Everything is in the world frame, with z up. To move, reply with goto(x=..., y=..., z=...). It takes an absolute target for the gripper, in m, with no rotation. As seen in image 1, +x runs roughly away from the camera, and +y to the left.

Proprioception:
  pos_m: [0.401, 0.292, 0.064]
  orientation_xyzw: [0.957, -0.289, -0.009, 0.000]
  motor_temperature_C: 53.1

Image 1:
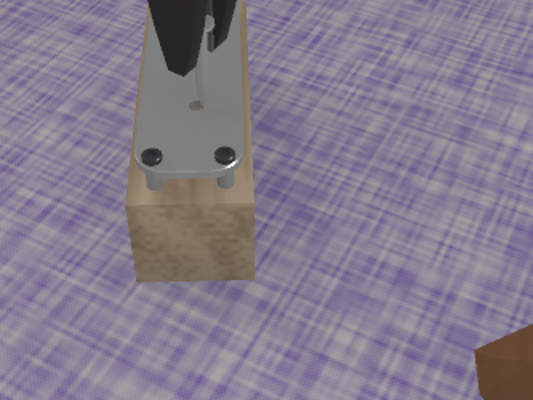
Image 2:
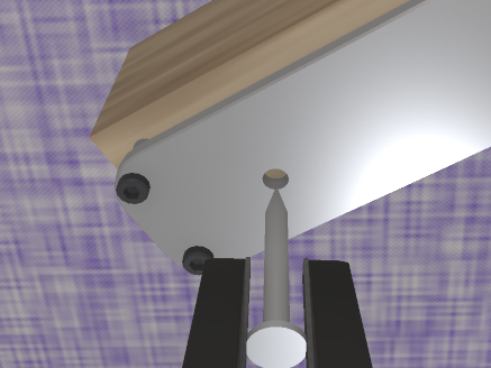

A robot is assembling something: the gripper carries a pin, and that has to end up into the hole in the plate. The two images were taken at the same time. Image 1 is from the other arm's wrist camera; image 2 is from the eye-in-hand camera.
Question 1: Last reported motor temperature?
53.1 C
